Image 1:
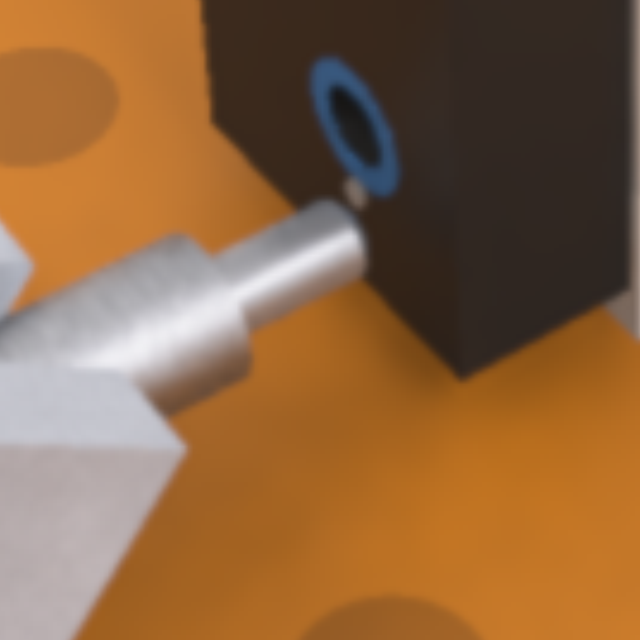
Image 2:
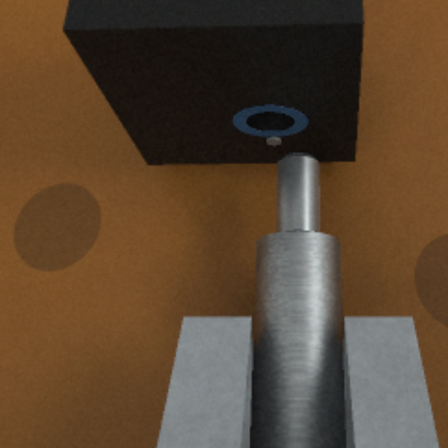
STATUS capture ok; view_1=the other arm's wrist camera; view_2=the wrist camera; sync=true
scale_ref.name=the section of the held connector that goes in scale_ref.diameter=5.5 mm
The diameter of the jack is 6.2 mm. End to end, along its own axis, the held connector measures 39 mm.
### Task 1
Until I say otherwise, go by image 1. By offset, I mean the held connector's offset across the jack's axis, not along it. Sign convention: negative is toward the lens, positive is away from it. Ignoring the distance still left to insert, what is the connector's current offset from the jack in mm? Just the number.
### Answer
1.9

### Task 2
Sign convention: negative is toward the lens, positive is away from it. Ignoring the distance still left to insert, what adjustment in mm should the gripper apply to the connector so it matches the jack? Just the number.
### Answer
-1.9

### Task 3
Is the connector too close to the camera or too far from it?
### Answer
Too far

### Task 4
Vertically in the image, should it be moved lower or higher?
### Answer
Higher

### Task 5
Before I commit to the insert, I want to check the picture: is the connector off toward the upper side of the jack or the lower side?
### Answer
It's off toward the lower side in the picture.
